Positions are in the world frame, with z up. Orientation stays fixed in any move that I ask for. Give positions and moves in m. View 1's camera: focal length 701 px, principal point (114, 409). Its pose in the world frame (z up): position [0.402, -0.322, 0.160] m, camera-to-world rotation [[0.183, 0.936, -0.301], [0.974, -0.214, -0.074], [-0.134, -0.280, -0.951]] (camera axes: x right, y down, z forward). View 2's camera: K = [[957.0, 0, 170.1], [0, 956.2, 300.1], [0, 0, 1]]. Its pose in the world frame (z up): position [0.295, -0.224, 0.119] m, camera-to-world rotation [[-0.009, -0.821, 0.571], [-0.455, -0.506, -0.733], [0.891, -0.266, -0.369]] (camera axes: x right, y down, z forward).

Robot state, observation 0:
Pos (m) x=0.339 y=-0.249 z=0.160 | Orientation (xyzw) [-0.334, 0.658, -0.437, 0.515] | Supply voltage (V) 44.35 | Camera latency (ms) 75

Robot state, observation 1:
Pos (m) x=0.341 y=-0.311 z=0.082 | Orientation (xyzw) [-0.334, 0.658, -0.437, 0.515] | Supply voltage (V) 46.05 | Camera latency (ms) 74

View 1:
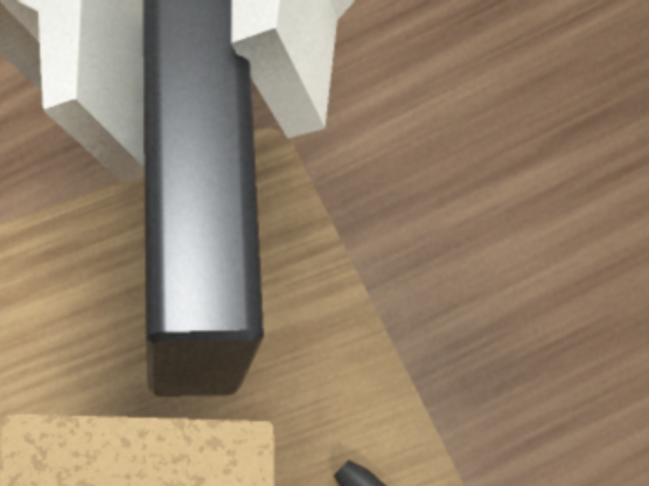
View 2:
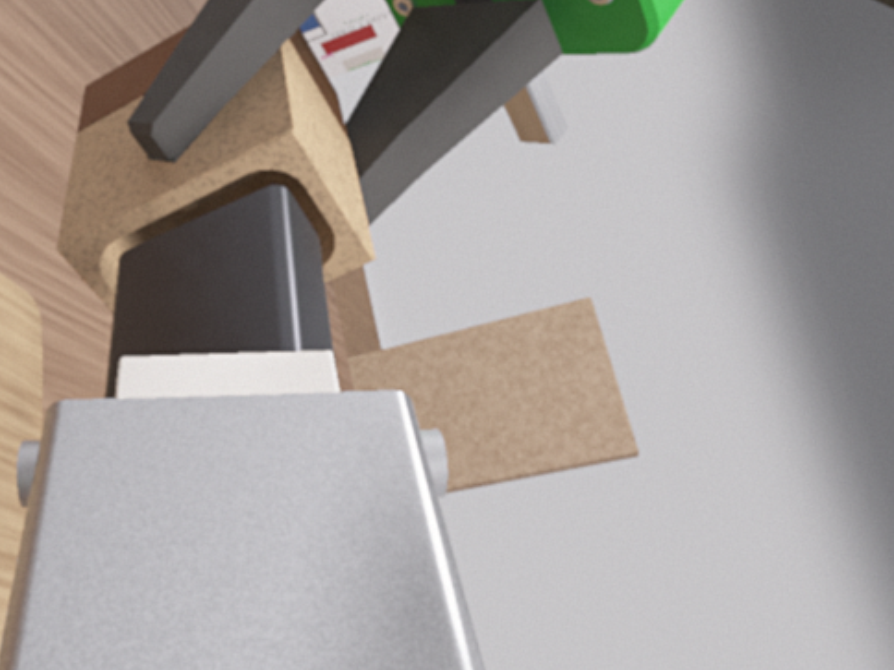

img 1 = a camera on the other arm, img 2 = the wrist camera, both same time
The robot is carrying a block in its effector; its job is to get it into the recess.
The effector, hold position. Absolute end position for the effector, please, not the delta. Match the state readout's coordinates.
x=0.341 y=-0.311 z=0.082

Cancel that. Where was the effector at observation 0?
x=0.339 y=-0.249 z=0.160

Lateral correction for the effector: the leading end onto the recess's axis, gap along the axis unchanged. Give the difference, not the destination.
x=-0.002 y=-0.007 z=-0.003
